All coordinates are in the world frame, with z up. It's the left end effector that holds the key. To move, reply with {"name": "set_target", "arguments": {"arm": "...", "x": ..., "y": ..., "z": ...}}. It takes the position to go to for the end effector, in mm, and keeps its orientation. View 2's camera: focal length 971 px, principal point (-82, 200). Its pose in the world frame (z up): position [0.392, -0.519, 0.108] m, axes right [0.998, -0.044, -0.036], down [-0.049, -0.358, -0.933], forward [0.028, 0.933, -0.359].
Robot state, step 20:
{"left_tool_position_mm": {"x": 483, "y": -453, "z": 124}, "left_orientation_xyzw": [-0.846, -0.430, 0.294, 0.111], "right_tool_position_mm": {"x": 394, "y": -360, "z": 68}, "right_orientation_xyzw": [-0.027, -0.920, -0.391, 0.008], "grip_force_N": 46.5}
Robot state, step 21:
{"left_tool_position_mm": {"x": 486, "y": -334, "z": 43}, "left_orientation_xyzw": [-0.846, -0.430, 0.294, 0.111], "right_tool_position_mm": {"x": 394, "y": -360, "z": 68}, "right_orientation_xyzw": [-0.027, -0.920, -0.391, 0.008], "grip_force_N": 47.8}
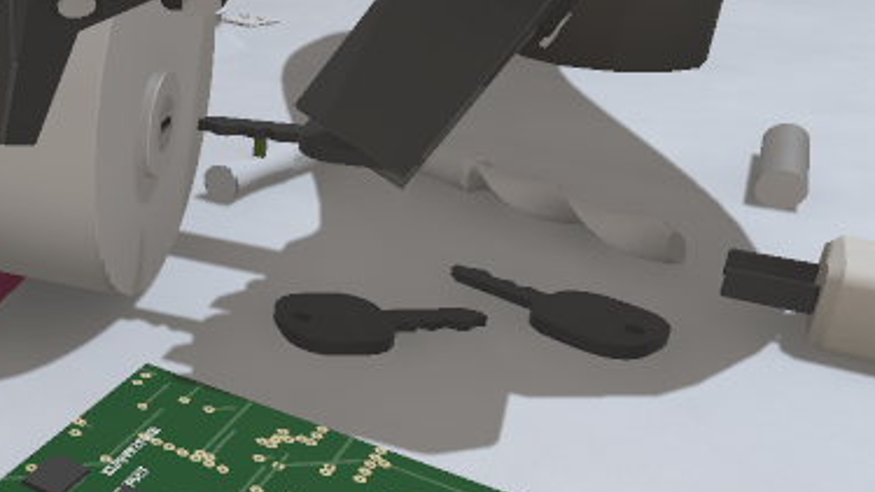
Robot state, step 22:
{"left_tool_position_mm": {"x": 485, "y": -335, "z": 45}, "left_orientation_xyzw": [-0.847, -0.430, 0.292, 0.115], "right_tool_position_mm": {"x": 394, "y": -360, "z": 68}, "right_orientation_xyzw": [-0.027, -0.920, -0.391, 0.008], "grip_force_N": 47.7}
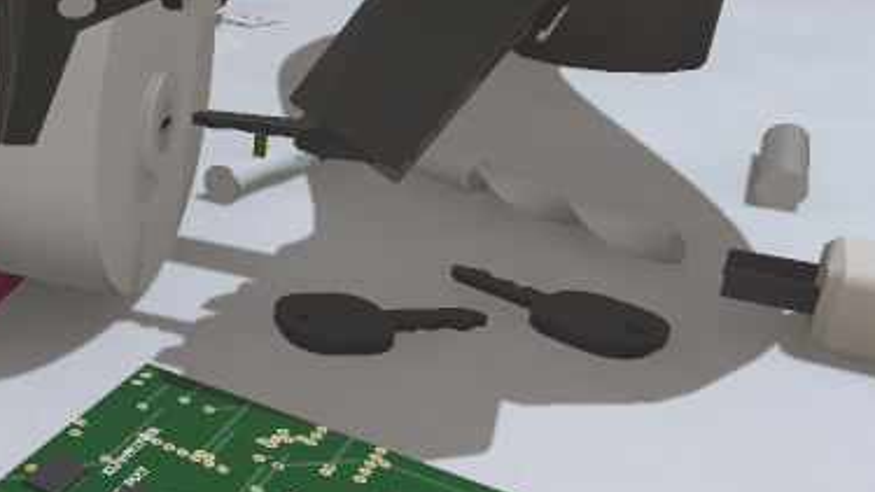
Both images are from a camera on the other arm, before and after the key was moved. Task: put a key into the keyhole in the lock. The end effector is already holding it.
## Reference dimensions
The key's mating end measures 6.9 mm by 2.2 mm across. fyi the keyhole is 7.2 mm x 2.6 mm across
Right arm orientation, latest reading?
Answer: [-0.027, -0.920, -0.391, 0.008]
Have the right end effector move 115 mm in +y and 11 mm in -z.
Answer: {"name": "set_target", "arguments": {"arm": "right", "x": 394, "y": -245, "z": 57}}
